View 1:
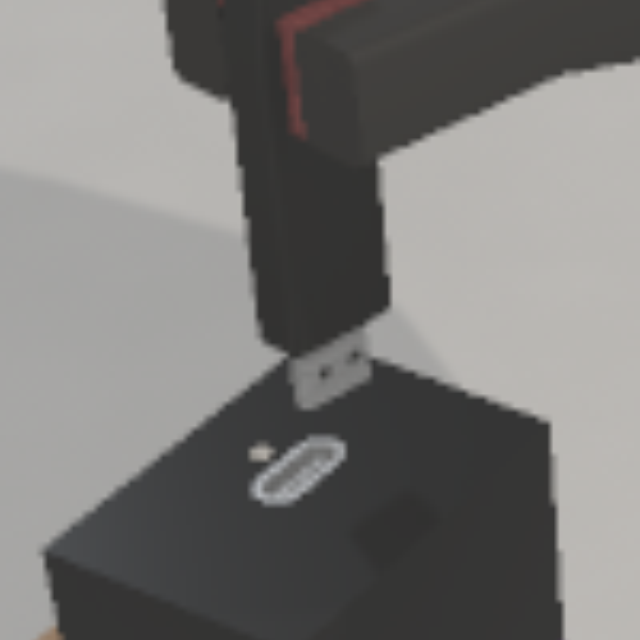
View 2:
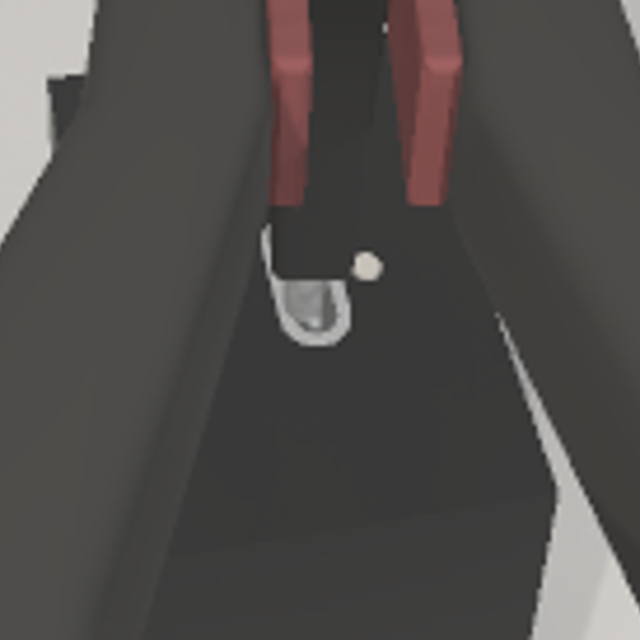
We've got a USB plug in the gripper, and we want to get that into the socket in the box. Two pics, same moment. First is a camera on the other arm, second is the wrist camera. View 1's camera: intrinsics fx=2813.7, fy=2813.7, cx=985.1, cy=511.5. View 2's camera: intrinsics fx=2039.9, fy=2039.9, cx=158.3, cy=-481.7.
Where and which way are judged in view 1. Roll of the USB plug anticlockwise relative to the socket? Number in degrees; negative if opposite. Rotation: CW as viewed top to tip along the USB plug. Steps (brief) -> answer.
Across its tip, its midline runs from [299, 408] to [366, 371]
Matched to the socket, that would run from [305, 411] to [360, 369]
So it's rolled about 10° clockwise
Final answer: -10

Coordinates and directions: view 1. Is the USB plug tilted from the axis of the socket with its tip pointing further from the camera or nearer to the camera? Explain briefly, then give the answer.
If it were straight, the USB plug would be seen about 54° from end-on
It's seen about 57° from end-on
Its top leans 57 - 54 = 3° further from the camera, so its tip points nearer to the camera
Final answer: nearer

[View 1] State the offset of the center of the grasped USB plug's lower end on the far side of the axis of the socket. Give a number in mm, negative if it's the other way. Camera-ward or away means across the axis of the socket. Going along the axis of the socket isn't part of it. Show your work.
View 1: tip at [333, 390], socket at [299, 470]
View 2: tip at [299, 266], socket at [305, 278]
Let g be the gap along the axis, d the offset away from view 1's camera, and s the offset to the right in view 1
s ≈ 4.0 mm
In view 1 it looks 6.9 mm out along the axis: 0.8 g + 0.6 d - 0.01 s = 6.9
In view 2 it looks 0.7 mm out along the axis: 0.59 g - 0.43 d - 0.69 s = 0.7
Solving: g = 7.2 mm, d = 1.9 mm
Final answer: +1.9
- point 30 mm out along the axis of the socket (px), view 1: [261, 195]
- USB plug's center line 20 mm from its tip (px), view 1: [313, 200]
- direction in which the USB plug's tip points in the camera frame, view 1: [-0.05, 0.81, 0.59]
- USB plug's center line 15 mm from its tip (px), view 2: [315, 123]
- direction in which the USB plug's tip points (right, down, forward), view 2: [-0.02, 0.81, 0.59]
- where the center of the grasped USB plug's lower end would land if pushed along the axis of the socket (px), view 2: [295, 333]
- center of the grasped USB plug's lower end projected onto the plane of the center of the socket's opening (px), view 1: [340, 452]
